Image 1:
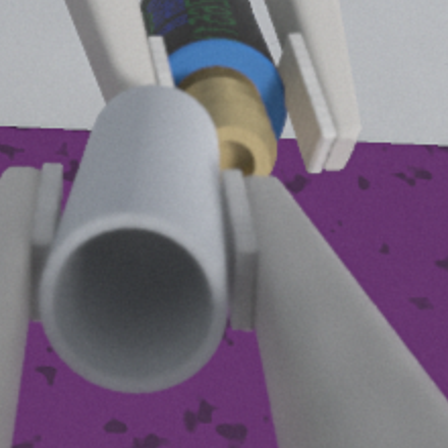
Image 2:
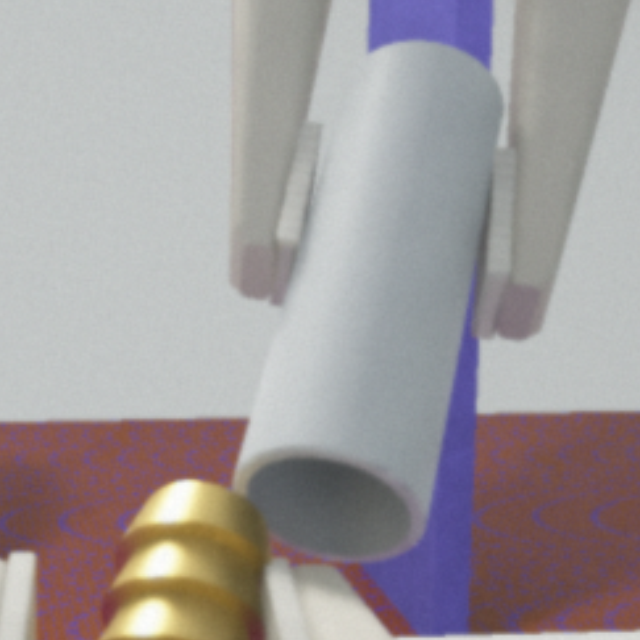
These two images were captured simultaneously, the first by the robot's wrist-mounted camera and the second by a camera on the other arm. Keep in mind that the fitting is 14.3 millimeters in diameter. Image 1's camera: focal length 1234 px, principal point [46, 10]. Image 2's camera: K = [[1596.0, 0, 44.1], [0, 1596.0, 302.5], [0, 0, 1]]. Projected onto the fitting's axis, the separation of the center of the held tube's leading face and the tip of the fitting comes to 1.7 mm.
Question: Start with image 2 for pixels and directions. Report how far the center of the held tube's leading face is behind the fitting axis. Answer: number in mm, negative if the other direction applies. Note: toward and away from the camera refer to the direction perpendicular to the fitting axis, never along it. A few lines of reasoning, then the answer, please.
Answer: Image 2: leading end at [327, 508], fitting at [205, 523]
Image 1: leading end at [153, 146], fitting at [229, 165]
Let g be the gap along the axis, d the offset away from image 2's camera, and s the offset to the right in image 2
s ≈ 10.3 mm
In image 2 it looks 3.7 mm out along the axis: 0.79 g - 0.61 d + 0.03 s = 3.7
In image 1 it looks -4.6 mm out along the axis: 0.37 g + 0.9 d - 0.22 s = -4.6
Solving: g = 1.7 mm, d = -3.3 mm
Answer: -3.3
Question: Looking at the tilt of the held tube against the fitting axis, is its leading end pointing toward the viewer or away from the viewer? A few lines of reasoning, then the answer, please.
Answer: Leading end at [327, 508]
50 mm back along its center line: [416, 132]
If it were straight, that would be at [379, 158]
The difference has a component of 33.8 px toward the viewer
At about 7.33 px/mm, that's 33.8 / 7.33 = 4.6 mm
Its back end leans asin(4.6 / 50) = 5° that way, so its leading end points away from the viewer
Answer: away
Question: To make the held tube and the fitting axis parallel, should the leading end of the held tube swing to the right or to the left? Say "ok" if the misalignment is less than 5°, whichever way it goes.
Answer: ok
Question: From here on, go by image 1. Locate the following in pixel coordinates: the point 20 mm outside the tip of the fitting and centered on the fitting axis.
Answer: [243, 226]
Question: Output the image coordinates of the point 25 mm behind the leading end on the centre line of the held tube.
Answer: [146, 203]
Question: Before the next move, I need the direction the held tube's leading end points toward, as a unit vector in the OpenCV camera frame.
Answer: [0.12, -0.16, 0.98]
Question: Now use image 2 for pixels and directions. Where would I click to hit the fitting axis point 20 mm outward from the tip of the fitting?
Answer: [239, 365]
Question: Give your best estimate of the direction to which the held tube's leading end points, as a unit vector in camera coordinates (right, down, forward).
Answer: [-0.30, 0.73, -0.61]
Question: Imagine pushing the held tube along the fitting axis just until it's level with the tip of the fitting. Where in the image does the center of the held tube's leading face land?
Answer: [325, 523]
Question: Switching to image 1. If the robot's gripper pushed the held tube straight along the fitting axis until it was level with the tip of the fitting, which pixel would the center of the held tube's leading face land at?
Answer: [153, 141]
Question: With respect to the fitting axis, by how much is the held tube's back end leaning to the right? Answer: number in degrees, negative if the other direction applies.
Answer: -3
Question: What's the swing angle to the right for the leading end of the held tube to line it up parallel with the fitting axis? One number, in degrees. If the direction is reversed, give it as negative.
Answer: -3
